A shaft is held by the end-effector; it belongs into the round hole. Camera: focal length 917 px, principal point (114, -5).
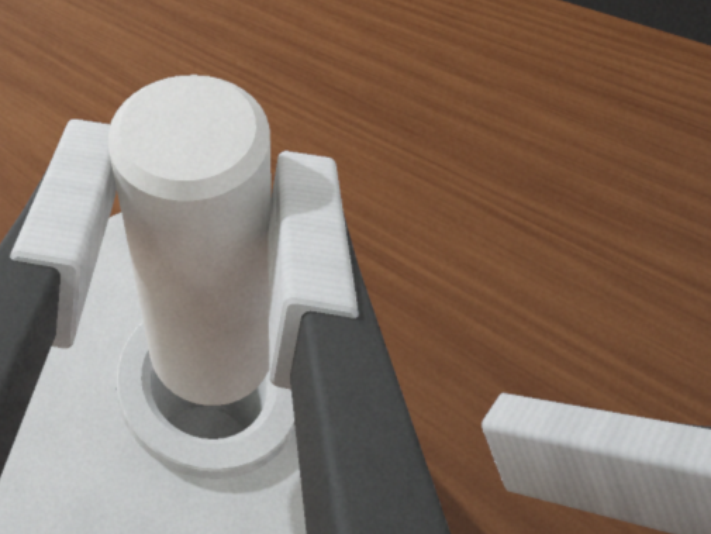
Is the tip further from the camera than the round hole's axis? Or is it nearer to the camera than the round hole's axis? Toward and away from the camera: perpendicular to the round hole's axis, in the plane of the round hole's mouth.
Nearer
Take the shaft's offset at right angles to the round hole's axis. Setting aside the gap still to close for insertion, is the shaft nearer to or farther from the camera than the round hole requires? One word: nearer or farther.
nearer
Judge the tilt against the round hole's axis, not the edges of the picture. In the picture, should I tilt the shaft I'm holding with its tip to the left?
Yes
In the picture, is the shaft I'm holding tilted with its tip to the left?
No
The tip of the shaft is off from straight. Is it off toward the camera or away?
away
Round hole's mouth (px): (208, 377)
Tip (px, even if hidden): (211, 348)
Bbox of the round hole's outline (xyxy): [150, 326, 267, 433]
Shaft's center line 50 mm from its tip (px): (194, 195)
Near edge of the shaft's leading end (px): (208, 399)
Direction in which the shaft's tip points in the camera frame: [0.12, 0.75, 0.65]
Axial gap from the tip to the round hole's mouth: 18.0 mm
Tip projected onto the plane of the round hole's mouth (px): (208, 398)
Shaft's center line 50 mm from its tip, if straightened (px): (224, 172)
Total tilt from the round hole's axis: 8°
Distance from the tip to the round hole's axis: 4.8 mm
